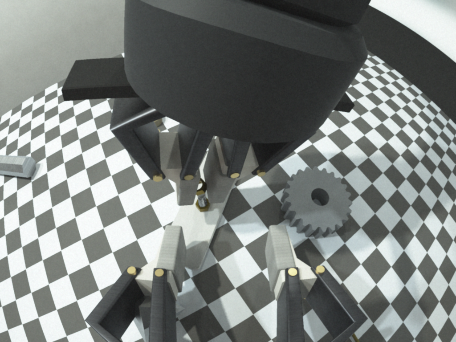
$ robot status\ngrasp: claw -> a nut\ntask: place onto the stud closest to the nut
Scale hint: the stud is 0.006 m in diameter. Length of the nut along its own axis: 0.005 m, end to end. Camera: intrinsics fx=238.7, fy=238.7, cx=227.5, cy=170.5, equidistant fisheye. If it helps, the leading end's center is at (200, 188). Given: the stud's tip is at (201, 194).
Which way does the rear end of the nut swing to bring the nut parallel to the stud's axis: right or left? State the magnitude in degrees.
Hard to tell from this view: probably between 2.0 deg right and 35.0 deg right. I'd look again from closer, or from another side.
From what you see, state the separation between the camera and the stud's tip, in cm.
16.3 cm
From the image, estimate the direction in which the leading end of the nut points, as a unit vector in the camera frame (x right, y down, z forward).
[0.29, 0.48, 0.83]
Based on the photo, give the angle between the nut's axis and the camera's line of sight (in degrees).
34.6 deg
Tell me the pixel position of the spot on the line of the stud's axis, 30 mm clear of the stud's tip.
(197, 170)
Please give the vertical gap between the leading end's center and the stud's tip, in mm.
9 mm
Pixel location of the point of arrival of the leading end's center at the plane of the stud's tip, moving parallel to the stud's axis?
(201, 194)
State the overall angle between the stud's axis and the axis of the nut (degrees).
18.4 deg
